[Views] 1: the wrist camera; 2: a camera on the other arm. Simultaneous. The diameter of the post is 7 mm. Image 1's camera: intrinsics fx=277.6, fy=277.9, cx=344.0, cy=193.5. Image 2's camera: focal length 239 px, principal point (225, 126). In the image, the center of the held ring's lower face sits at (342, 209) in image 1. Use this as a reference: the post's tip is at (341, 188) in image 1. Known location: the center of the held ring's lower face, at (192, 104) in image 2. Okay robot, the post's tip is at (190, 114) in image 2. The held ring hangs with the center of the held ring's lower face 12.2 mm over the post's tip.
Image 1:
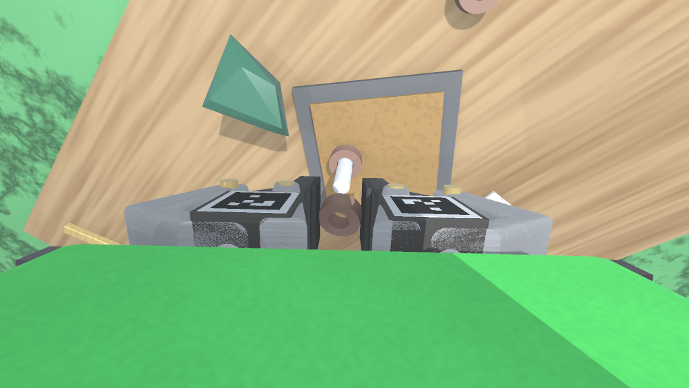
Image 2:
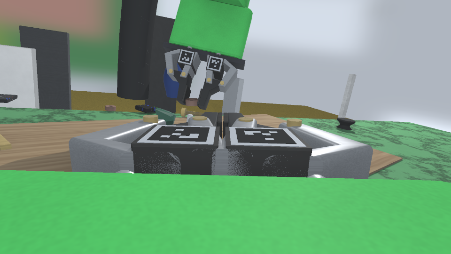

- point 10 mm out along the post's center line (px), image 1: (338, 202)
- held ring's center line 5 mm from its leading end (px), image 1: (339, 218)
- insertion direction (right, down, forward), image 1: [0.09, -0.56, 0.83]
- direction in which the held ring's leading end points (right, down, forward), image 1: [0.20, -0.59, 0.78]
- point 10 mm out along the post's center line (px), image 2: (191, 106)
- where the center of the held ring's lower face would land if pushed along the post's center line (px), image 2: (191, 115)
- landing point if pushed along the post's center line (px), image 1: (345, 191)

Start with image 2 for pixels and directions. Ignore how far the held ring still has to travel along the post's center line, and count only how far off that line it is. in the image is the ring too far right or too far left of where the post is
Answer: too far right

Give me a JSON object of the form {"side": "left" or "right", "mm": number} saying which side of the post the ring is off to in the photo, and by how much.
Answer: {"side": "right", "mm": 1.3}

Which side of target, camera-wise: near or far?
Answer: Near.

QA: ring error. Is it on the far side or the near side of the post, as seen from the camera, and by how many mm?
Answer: Near side, 2.0 mm

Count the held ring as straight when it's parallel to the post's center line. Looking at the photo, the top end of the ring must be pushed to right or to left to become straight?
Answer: right

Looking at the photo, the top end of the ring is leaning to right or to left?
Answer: left

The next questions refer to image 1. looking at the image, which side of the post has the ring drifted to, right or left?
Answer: right
